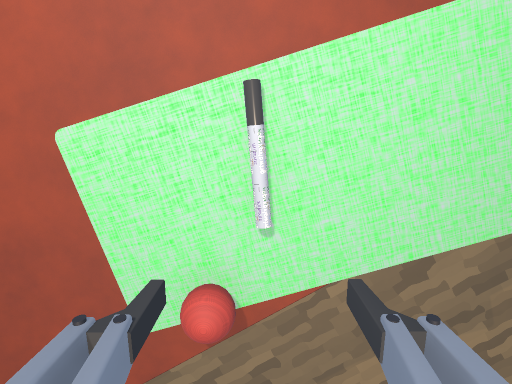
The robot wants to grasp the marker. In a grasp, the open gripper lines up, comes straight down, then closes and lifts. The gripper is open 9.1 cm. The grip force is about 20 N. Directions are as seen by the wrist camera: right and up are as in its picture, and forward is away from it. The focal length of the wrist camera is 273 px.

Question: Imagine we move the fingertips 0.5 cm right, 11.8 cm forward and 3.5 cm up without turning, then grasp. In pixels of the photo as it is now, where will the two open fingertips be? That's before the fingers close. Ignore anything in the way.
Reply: [212, 208] and [309, 208]

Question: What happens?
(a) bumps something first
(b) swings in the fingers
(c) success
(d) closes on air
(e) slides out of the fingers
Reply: d

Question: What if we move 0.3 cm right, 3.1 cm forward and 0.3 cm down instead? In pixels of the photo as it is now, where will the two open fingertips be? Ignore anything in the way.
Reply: [187, 278] and [335, 278]

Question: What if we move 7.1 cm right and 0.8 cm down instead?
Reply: [307, 306] and [488, 306]
